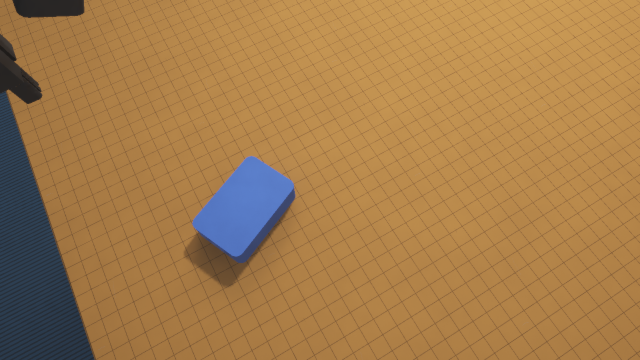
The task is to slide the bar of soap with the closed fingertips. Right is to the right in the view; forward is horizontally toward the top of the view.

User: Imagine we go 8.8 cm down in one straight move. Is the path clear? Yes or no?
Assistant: Yes
